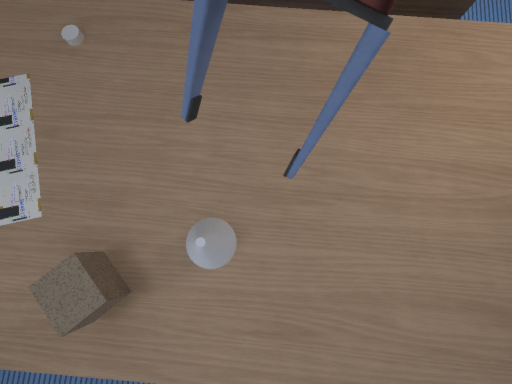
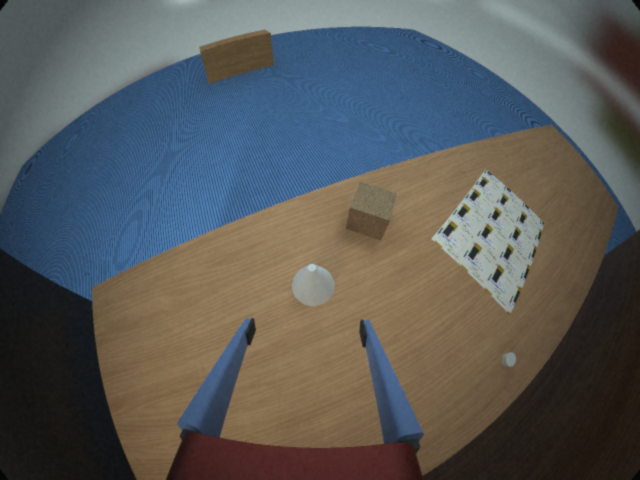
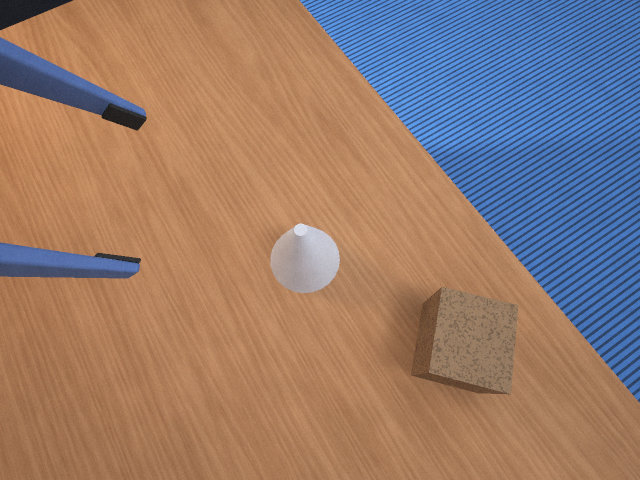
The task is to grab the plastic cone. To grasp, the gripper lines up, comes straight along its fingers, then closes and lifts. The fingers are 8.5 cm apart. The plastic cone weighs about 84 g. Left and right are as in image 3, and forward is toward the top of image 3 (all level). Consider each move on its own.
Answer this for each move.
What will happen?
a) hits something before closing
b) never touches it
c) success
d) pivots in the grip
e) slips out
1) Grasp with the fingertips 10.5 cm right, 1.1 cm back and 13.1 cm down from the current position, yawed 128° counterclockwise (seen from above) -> b
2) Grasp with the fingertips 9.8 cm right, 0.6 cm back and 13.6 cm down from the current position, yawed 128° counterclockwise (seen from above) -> e
